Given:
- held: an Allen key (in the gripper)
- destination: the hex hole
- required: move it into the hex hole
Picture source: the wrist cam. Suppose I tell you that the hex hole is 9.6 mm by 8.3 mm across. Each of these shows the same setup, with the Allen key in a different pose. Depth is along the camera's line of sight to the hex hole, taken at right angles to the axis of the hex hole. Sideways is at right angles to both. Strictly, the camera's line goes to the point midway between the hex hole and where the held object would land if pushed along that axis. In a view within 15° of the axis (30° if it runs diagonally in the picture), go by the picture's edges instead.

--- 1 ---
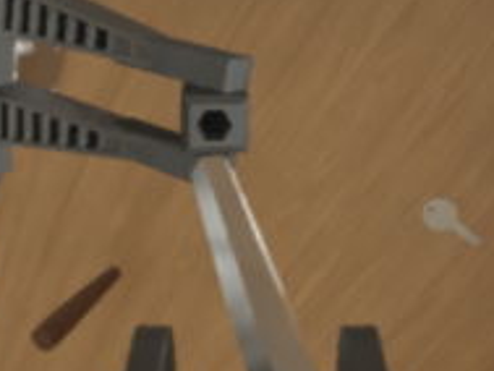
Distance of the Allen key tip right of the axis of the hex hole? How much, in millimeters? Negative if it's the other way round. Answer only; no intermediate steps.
-1.5
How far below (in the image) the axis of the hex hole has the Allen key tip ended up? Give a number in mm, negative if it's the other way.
4.1
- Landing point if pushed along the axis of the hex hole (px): (208, 141)

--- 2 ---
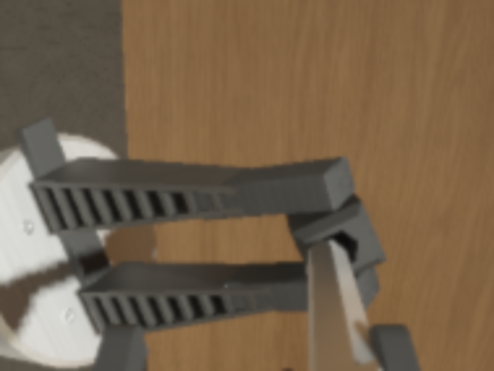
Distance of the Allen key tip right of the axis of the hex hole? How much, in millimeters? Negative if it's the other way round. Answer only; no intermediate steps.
-3.4
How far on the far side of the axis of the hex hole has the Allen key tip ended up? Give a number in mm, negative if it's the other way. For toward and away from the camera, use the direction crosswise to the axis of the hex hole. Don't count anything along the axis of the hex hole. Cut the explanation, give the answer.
0.1
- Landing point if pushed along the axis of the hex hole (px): (326, 256)

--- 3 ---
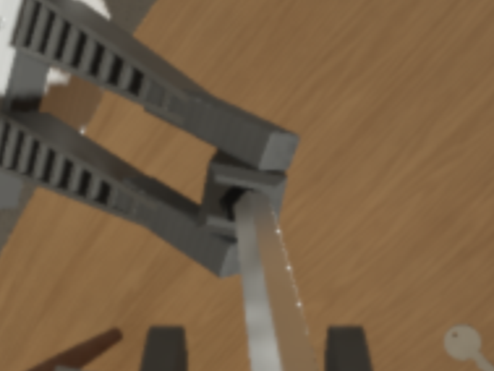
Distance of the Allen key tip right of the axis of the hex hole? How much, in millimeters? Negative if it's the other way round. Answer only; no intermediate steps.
3.1
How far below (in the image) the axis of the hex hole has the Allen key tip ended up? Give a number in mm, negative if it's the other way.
0.6
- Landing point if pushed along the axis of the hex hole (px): (254, 207)

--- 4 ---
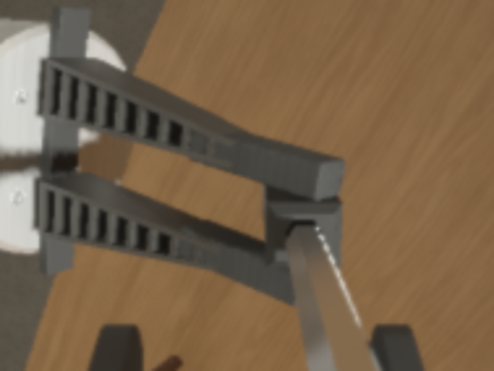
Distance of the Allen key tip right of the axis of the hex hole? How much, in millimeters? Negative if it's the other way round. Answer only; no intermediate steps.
0.0
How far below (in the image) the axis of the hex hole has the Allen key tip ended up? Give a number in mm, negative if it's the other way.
0.0
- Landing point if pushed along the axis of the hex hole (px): (303, 237)

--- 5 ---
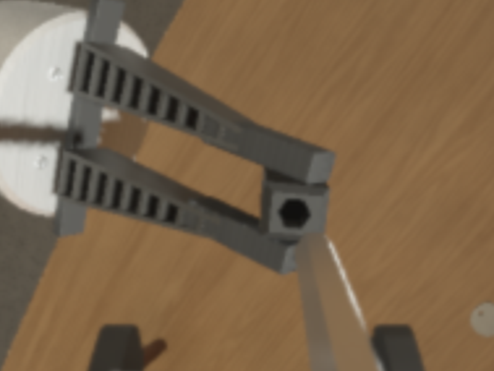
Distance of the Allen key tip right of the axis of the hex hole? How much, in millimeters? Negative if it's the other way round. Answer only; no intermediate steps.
2.9
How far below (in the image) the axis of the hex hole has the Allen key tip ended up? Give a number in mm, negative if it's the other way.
2.2
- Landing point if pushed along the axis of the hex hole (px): (304, 221)

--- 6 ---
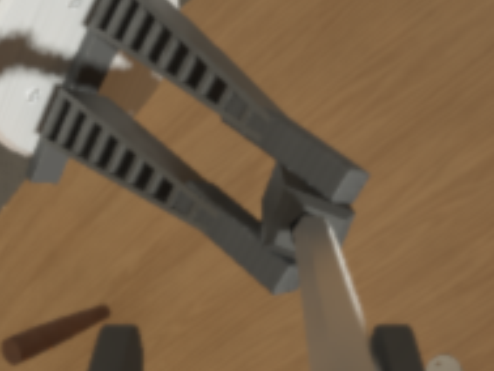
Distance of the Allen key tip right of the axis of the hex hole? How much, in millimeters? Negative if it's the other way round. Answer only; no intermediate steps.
0.5
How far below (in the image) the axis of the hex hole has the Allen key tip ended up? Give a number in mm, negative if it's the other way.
-1.3
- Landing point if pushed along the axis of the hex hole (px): (310, 225)

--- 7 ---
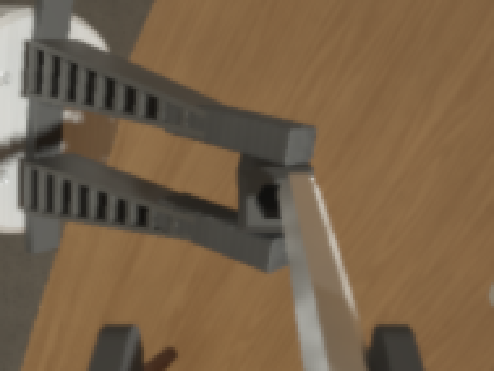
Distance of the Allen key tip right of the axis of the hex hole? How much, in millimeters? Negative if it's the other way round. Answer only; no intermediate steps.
4.9
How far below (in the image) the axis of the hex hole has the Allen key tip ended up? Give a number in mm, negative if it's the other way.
-4.4
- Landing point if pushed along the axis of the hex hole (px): (295, 183)

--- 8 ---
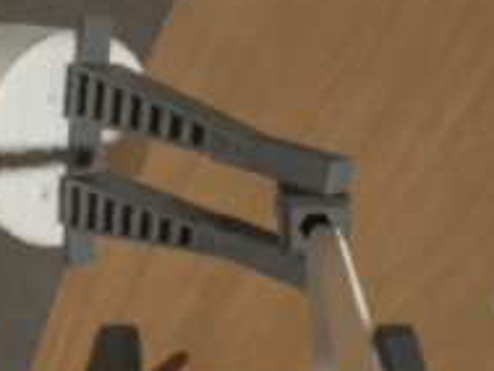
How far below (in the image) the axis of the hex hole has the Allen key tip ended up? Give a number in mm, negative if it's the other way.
-1.4
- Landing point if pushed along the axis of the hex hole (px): (316, 223)
